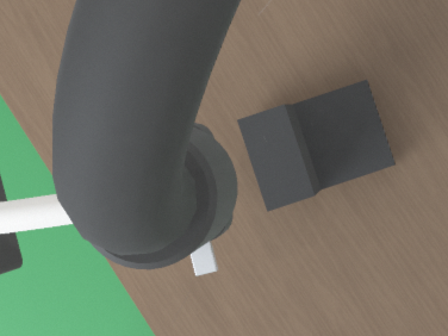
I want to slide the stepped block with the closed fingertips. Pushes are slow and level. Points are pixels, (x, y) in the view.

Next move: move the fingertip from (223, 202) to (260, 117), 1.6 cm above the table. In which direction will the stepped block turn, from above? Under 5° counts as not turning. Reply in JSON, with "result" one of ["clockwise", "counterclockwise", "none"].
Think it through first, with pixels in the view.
In the view, it goes mostly up.
The center of mass is at (297, 150).
The push's line passes left of the center of mass.
Pushing up, left of the center of mass, turns it clockwise.
Answer: {"result": "clockwise"}
